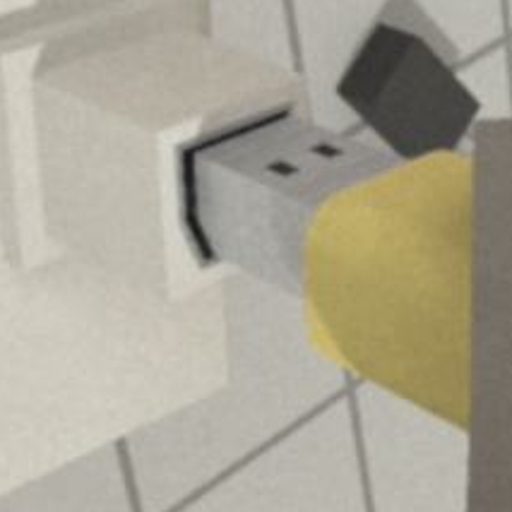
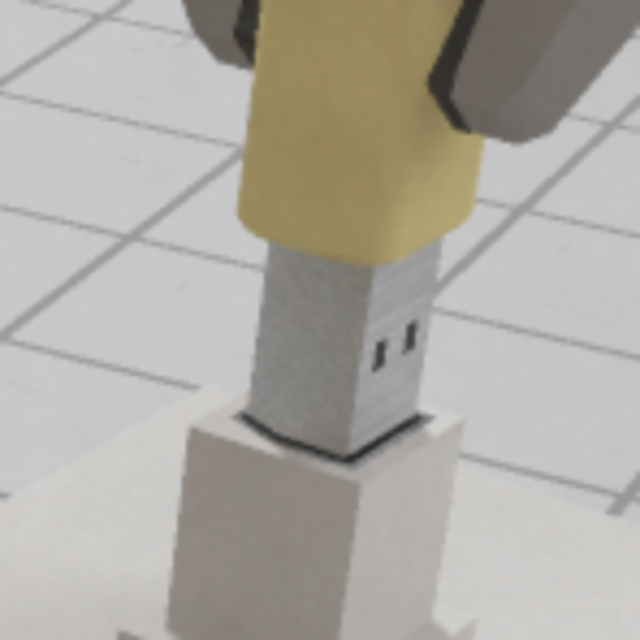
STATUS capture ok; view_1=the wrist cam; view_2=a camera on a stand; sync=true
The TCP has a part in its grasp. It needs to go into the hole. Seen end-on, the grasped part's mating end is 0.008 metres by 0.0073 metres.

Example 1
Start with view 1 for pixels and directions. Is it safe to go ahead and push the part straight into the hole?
Yes. It's lined up and straight, so guide it straight in.
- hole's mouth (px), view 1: (238, 188)
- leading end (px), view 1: (244, 186)
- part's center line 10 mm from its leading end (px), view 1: (356, 238)
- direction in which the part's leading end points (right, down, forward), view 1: [-0.63, -0.28, 0.72]
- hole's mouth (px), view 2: (327, 421)
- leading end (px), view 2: (325, 420)
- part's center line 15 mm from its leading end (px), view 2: (361, 169)
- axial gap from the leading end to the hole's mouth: 0.0 cm
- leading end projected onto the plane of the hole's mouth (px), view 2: (325, 423)
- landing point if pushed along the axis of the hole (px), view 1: (242, 185)
